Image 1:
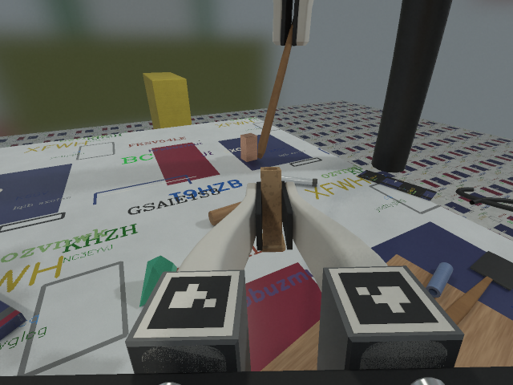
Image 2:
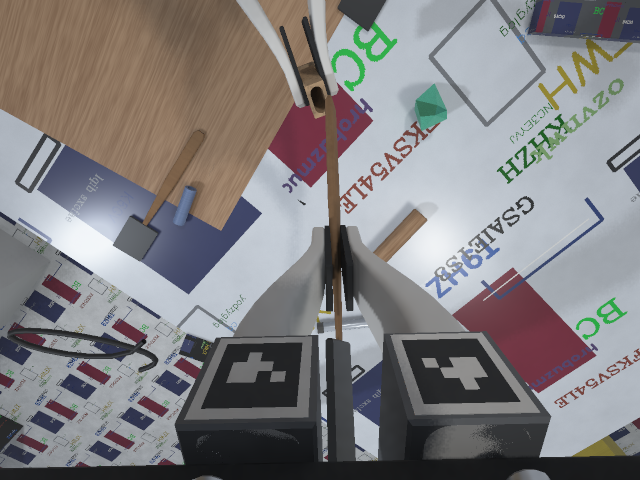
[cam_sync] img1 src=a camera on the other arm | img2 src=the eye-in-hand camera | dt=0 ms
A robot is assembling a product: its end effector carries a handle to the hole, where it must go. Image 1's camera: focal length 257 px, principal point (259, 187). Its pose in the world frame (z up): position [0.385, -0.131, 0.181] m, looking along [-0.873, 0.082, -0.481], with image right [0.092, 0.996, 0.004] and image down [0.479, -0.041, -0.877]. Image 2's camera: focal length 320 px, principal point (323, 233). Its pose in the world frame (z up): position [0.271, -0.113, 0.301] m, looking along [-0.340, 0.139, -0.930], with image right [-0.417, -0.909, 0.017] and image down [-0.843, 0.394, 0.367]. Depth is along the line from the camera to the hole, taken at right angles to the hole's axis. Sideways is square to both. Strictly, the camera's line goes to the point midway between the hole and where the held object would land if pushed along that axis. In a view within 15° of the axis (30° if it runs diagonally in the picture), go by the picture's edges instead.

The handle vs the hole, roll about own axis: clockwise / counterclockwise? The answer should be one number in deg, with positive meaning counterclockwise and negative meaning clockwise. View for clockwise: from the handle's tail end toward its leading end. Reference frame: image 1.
0
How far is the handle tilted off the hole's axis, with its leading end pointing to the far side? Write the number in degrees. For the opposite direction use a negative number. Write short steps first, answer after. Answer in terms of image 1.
If it were straight, the handle would be seen about 86° from end-on
It's seen about 113° from end-on
Its tail end leans 113 - 86 = 27° to the far side, so its leading end points to the near side
Final answer: -27
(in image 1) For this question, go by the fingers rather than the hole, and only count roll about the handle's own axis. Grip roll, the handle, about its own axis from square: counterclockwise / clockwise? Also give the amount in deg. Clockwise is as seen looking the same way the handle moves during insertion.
counterclockwise, 14°
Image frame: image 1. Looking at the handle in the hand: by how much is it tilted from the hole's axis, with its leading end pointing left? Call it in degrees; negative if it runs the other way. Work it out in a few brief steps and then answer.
Leading end at (259, 156)
50 mm back along its center line: (281, 71)
If it were straight, that would be at (256, 42)
The difference has a component of 26.1 px right
At about 2.05 px/mm, that's 26.1 / 2.05 = 12.7 mm
Its tail end leans asin(12.7 / 50) = 15° that way, so its leading end points left
Final answer: 15
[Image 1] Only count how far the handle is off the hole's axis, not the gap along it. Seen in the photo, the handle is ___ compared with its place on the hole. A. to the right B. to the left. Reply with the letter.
B
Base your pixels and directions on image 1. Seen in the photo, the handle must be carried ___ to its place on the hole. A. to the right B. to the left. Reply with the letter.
A
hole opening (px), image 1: (270, 168)
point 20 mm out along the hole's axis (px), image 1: (269, 126)
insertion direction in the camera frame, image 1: [0.03, 0.98, 0.18]
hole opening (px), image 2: (318, 100)
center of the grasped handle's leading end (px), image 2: (330, 99)
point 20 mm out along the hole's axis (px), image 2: (325, 112)
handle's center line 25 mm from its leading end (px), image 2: (331, 142)
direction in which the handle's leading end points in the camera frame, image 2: [-0.02, -0.93, 0.37]
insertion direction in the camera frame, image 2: [-0.15, -0.61, 0.78]
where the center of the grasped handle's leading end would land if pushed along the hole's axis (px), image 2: (328, 96)
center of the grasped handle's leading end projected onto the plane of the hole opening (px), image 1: (260, 169)
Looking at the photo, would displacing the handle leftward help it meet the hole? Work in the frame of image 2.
Yes
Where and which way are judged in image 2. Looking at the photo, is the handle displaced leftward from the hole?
No
